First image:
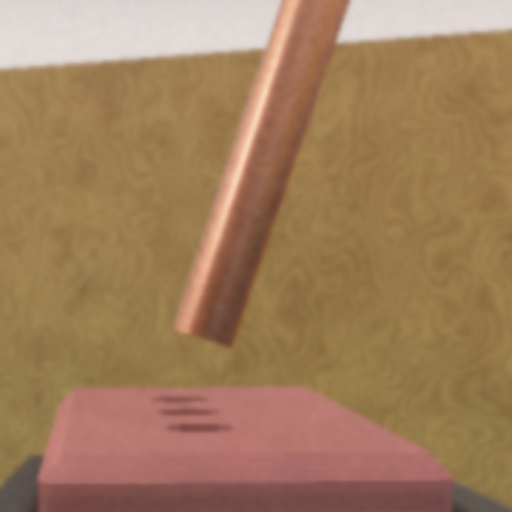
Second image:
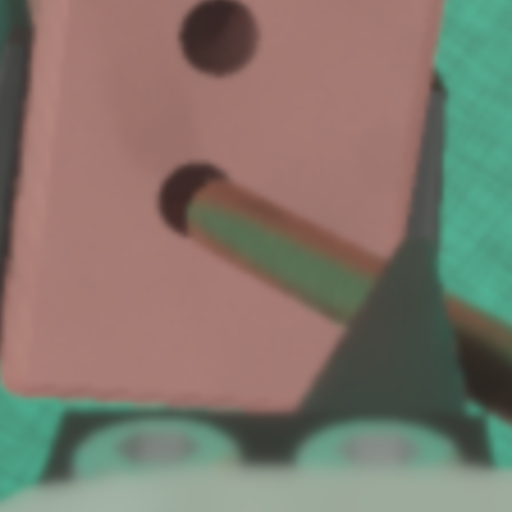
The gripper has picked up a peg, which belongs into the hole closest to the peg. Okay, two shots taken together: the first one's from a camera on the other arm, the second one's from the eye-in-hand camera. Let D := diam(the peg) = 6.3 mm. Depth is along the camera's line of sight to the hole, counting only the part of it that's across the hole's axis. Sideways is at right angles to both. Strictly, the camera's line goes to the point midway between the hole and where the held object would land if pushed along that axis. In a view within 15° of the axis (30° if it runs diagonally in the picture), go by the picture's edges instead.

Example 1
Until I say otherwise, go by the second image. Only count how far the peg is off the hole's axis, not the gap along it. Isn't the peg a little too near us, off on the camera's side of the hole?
Yes
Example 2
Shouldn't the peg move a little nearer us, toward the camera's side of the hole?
No
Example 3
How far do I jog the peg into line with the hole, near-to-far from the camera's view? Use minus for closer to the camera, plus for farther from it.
+0.7 mm
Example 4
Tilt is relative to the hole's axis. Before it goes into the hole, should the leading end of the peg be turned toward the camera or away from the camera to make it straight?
away
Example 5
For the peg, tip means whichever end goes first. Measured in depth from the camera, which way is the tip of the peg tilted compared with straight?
Toward the camera
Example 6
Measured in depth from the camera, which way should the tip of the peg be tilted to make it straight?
Away from the camera
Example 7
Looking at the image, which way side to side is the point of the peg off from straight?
Left
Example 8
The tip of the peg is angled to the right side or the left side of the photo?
It is angled to the left side.
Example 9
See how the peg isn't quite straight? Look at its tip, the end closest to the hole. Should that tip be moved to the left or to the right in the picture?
Right
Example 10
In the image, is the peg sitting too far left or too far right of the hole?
Right
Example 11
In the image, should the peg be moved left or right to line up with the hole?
Left
